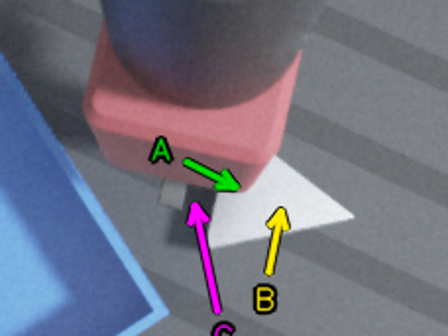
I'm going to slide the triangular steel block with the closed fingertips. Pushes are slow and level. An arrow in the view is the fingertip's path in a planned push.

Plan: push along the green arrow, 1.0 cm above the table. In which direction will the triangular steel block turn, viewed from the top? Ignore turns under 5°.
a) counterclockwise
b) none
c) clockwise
b
